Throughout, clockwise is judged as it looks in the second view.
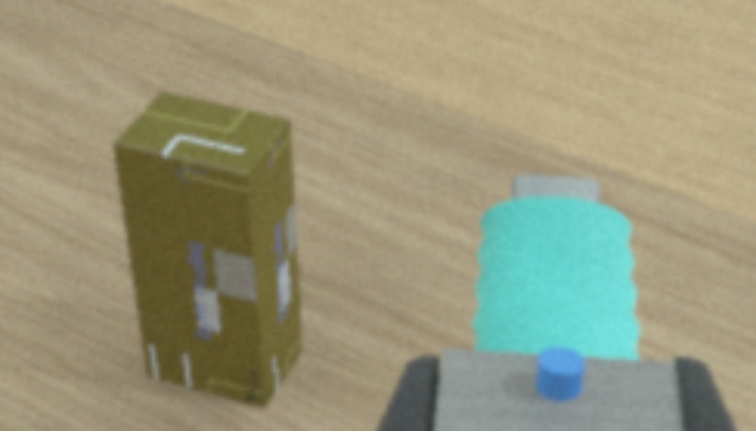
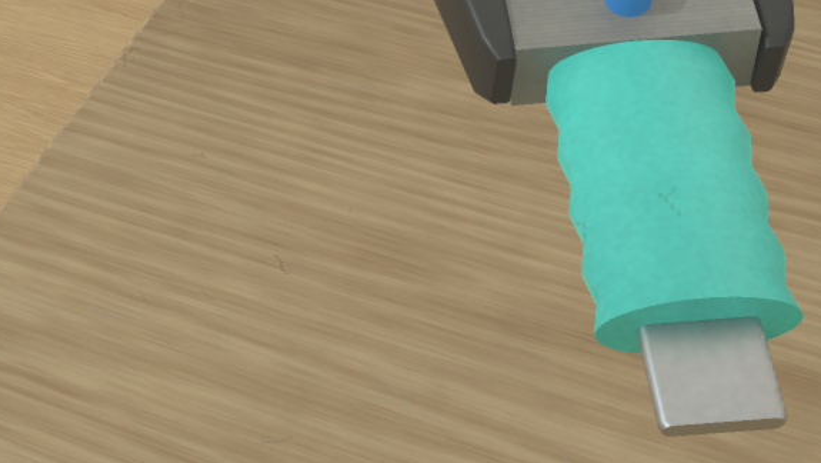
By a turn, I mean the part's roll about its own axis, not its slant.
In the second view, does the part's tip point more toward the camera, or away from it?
Toward
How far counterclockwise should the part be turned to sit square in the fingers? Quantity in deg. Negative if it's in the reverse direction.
-3
